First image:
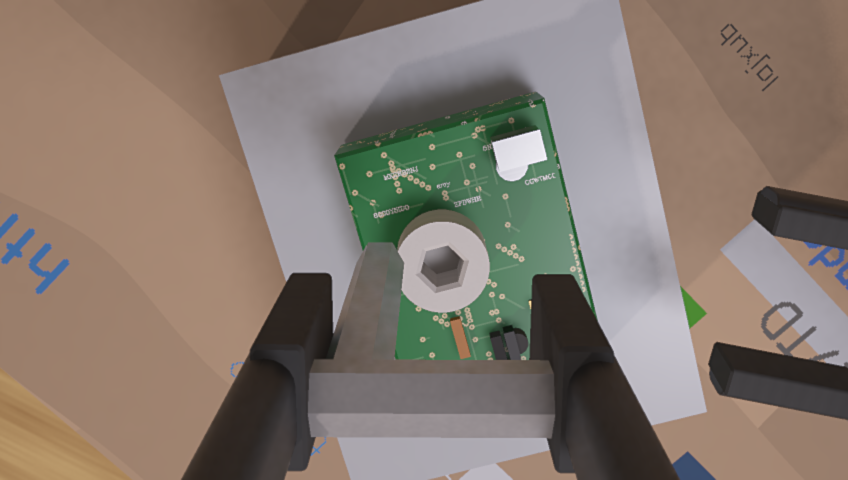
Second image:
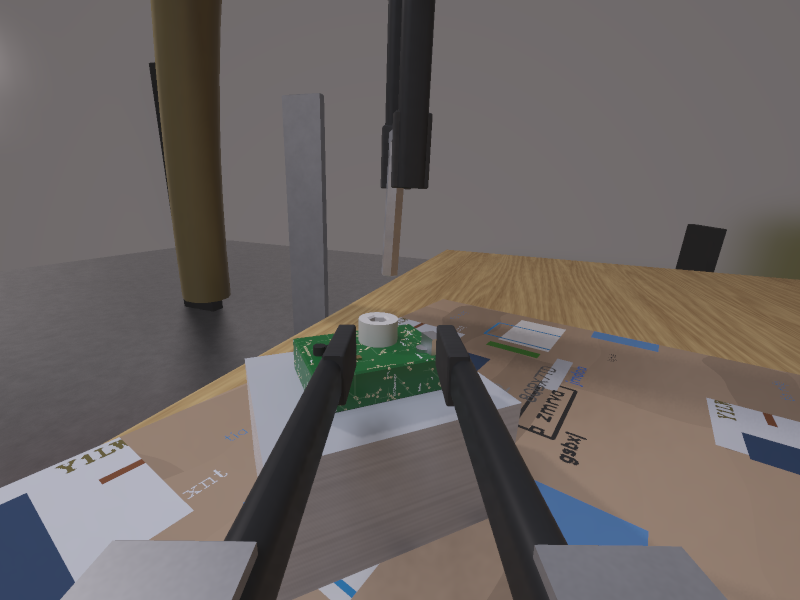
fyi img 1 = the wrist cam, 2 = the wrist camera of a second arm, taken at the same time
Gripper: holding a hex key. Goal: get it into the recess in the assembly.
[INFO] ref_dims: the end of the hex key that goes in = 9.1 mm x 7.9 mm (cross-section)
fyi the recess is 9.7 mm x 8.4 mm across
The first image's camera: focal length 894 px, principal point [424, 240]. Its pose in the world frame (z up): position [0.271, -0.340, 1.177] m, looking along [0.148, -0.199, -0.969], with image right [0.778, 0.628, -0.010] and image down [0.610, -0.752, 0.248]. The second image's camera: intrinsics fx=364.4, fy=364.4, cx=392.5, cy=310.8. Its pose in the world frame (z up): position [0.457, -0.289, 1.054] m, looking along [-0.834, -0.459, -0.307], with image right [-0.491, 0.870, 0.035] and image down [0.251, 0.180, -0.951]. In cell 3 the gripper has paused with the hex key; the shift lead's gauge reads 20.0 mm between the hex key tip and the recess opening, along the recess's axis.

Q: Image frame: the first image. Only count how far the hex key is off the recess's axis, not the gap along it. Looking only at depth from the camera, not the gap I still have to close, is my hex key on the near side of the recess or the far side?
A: It's on the near side.
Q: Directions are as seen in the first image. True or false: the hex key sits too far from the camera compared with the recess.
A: False
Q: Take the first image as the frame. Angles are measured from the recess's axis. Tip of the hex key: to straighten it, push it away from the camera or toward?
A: Toward
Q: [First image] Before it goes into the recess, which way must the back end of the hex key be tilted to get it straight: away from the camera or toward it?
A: The back end must be tilted 1.9° away from the camera.
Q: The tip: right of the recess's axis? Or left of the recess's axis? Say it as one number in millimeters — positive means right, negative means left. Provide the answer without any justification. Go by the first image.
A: -12
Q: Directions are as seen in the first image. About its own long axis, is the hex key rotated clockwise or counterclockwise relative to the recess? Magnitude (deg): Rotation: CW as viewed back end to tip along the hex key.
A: Clockwise, 15.5°
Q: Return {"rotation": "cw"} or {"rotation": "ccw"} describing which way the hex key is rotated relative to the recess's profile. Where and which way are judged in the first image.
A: {"rotation": "cw"}
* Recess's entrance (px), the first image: [442, 267]
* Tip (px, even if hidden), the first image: [380, 261]
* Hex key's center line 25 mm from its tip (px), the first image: [372, 298]
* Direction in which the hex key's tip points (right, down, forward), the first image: [0.00, -0.22, 0.98]
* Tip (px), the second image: [389, 275]
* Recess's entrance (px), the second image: [378, 318]
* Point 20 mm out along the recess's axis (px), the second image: [379, 280]
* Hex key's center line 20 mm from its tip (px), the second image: [391, 237]
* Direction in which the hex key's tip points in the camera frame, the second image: [-0.07, 0.95, 0.31]
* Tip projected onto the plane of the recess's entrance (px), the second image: [388, 310]
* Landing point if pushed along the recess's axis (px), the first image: [386, 236]
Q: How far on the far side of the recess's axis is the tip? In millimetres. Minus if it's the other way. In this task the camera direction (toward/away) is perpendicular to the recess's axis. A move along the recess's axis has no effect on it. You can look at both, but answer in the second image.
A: 13
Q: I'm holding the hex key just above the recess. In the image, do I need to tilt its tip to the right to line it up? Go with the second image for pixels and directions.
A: Yes
